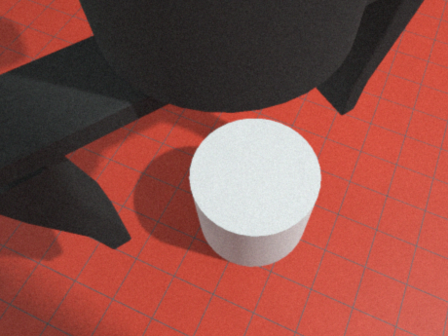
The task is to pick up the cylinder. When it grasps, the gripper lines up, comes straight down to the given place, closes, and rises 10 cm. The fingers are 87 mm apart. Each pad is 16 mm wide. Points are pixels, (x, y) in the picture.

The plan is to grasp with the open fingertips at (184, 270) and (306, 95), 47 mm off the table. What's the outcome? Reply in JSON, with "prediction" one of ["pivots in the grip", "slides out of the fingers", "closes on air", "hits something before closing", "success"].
{"prediction": "closes on air"}
